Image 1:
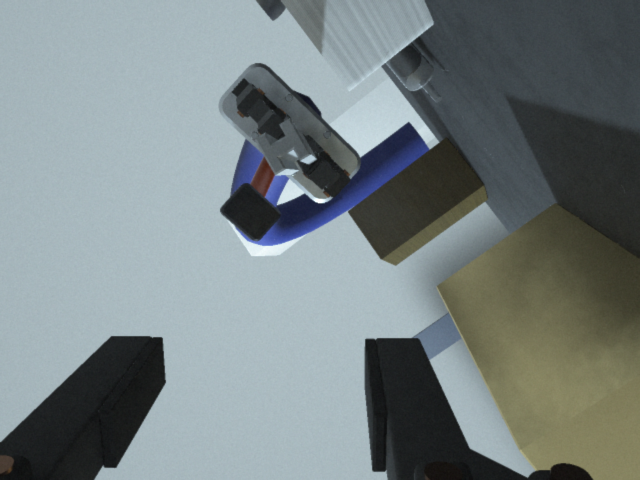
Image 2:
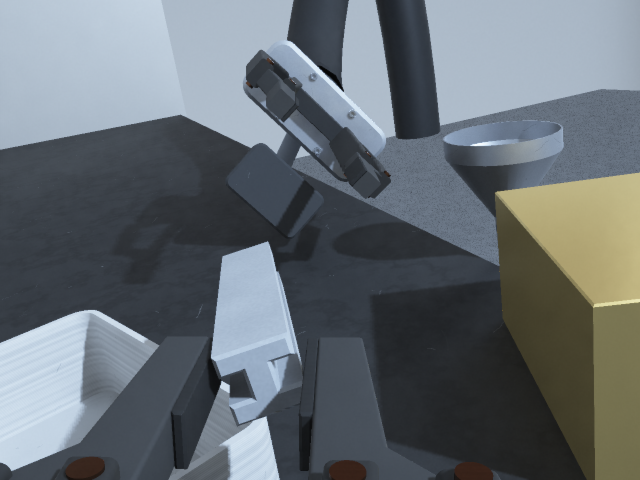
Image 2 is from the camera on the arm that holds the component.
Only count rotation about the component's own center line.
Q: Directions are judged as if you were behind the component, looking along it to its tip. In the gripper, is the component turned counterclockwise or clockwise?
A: Counterclockwise
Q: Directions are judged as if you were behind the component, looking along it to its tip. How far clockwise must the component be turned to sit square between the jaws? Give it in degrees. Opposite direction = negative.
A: 17
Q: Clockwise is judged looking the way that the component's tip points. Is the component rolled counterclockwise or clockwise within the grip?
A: Counterclockwise
